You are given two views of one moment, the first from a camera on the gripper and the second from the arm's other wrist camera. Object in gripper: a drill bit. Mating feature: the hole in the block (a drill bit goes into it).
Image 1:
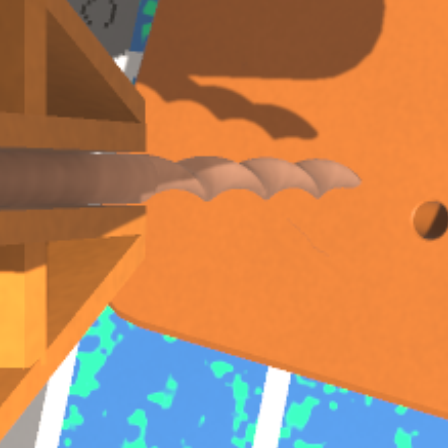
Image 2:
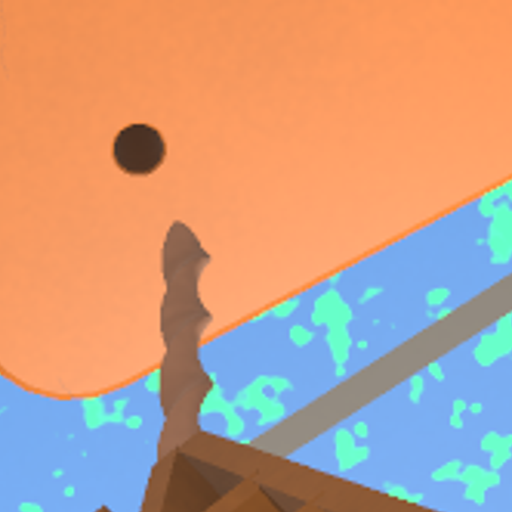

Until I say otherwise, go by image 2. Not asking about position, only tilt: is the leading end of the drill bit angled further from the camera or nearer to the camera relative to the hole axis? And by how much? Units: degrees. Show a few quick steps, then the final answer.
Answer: If it were straight, the drill bit would be seen about 20° from end-on
It's seen about 25° from end-on
Its rear end leans 25 - 20 = 5° further from the camera, so its leading end points nearer to the camera
So: Nearer, 5 degrees
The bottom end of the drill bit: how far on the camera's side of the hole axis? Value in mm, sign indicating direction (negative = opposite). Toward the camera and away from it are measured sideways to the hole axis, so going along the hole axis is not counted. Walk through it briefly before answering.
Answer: Image 2: leading end at (186, 241), hole at (138, 148)
Image 1: leading end at (343, 178), hole at (430, 219)
Let g be the gap along the axis, d the offset away from image 2's camera, and s the offset to the right in image 2
s ≈ 2.1 mm
In image 2 it looks 5.9 mm out along the axis: 0.3 g + 0.95 d - 0.02 s = 5.9
In image 1 it looks 7.1 mm out along the axis: 0.44 g - 0.84 d - 0.33 s = 7.1
Solving: g = 18.5 mm, d = 0.4 mm
So: -0.4
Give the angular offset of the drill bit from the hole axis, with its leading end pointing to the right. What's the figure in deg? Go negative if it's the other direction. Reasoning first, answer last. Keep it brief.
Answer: Leading end at (186, 241)
20 mm back along its center line: (186, 405)
If it were straight, that would be at (210, 369)
The difference has a component of 30.0 px to the left
At about 18.96 px/mm, that's 30.0 / 18.96 = 1.6 mm
Its rear end leans asin(1.6 / 20) = 5° that way, so its leading end points to the right
So: 5
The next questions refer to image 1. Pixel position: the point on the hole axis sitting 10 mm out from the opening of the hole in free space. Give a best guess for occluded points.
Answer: (377, 209)
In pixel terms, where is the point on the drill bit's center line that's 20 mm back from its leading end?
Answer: (202, 178)
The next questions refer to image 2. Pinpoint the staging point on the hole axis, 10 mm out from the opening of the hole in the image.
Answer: (145, 195)
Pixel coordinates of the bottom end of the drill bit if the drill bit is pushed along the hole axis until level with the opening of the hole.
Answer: (169, 149)
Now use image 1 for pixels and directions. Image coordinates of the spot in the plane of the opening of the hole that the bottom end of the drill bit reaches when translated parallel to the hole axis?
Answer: (446, 202)
